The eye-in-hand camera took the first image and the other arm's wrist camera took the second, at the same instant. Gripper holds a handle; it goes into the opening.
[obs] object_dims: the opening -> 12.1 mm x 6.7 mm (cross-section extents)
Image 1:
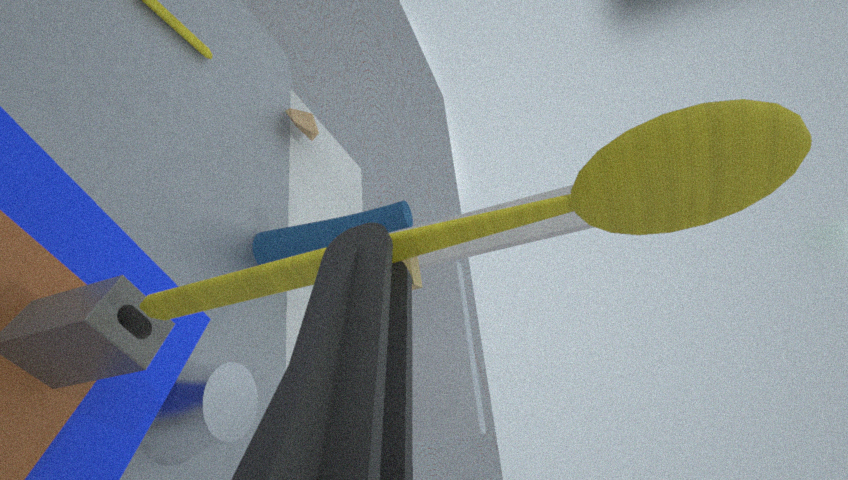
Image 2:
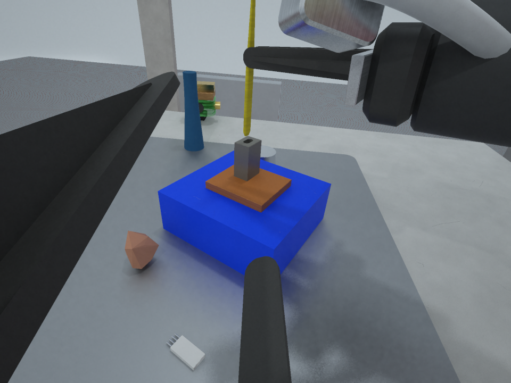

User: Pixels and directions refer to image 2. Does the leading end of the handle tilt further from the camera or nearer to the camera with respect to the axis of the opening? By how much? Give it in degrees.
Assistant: Further, 1°
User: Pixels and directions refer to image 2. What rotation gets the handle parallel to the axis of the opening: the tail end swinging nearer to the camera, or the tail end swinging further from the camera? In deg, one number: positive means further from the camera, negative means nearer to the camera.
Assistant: 1
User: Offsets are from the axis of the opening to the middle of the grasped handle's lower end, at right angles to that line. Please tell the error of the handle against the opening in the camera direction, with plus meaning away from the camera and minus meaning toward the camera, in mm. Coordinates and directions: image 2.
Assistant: -2 mm
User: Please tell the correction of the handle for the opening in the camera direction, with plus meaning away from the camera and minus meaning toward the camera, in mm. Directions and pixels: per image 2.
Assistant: +2 mm
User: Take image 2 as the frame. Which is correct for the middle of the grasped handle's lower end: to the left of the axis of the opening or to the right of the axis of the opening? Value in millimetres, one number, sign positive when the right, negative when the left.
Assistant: -2
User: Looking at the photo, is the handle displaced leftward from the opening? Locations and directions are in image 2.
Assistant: Yes
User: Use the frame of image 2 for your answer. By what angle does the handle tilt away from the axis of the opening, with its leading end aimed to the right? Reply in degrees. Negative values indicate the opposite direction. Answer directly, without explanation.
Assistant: 0
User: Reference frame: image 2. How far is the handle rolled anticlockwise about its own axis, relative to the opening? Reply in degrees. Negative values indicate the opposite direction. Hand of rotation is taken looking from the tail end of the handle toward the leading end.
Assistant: -1
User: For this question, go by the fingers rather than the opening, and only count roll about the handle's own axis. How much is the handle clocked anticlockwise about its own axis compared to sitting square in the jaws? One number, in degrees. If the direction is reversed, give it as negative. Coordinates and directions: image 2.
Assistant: -2
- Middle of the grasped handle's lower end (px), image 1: (147,310)
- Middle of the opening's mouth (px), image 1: (135,322)
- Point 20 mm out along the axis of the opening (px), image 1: (190,308)
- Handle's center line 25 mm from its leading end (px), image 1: (217,292)
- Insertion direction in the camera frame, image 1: [-0.93, 0.24, 0.27]
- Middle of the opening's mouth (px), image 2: (248,141)
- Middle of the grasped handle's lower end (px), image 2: (246,135)
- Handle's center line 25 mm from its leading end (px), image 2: (247,110)
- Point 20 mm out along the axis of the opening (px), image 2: (249,121)
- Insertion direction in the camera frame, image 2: [-0.06, 0.85, 0.53]
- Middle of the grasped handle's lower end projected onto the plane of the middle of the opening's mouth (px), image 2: (246,141)
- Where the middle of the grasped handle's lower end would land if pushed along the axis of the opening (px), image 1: (128,314)
